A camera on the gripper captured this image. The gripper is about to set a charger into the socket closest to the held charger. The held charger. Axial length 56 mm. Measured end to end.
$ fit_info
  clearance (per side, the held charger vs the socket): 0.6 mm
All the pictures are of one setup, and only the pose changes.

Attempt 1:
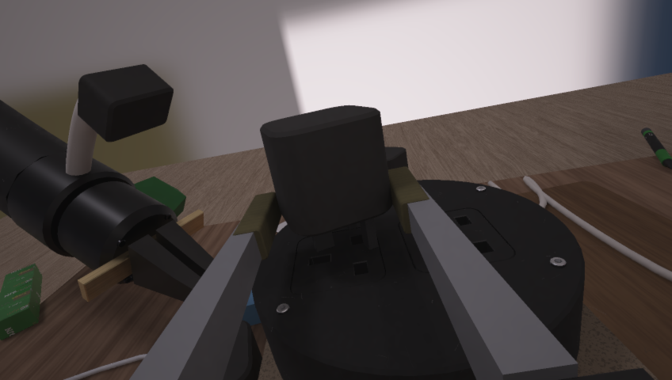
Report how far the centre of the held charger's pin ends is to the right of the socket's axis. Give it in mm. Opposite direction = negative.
+3.0

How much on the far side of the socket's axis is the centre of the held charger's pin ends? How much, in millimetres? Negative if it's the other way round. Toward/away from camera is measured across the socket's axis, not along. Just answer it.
+4.5

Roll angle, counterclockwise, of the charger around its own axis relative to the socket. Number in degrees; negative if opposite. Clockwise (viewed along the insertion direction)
+20

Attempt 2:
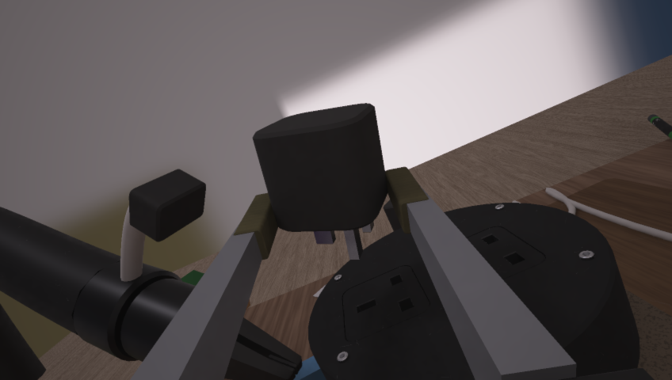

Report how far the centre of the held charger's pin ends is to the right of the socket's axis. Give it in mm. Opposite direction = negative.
-4.5

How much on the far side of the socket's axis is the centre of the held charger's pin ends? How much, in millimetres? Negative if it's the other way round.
+0.8

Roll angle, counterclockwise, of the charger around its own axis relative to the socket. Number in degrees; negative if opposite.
-22

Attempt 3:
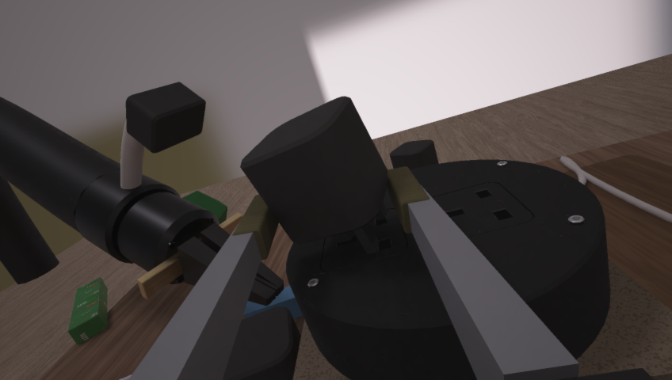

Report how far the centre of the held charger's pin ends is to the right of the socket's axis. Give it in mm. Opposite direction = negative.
-1.2

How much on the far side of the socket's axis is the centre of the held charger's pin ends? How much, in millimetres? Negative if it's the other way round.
-4.6

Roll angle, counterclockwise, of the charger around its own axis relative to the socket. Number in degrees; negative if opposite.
-17

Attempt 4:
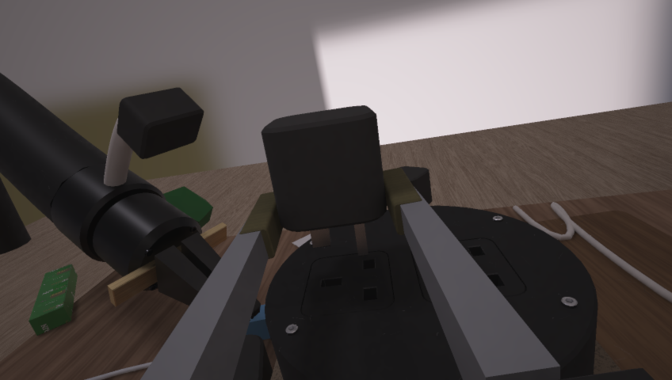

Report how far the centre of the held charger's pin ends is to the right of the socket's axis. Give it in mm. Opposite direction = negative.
-0.5

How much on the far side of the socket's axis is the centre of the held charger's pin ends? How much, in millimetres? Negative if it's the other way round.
+4.2

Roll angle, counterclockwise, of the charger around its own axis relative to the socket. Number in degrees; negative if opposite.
+4

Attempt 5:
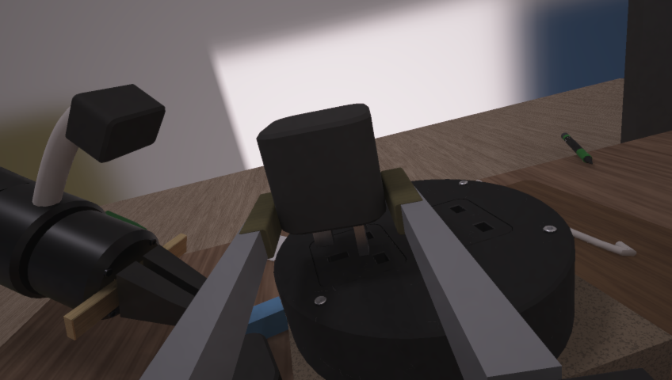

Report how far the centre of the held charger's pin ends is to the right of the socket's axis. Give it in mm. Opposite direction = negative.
-4.0

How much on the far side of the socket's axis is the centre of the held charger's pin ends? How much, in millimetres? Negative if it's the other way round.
-3.8

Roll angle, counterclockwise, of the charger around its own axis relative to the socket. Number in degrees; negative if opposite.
-14

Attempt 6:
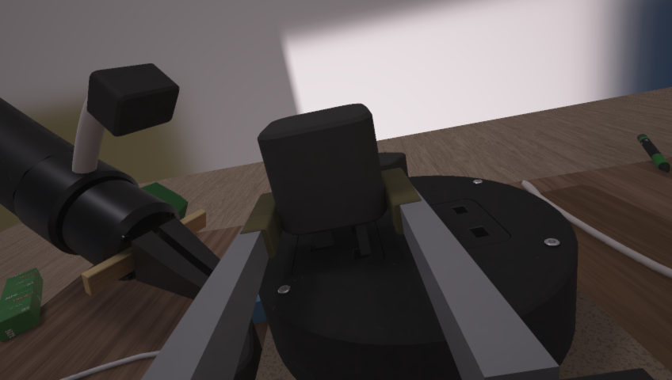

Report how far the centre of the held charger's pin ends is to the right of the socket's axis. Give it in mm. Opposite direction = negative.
+2.3

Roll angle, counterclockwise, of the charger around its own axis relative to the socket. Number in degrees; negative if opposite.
0
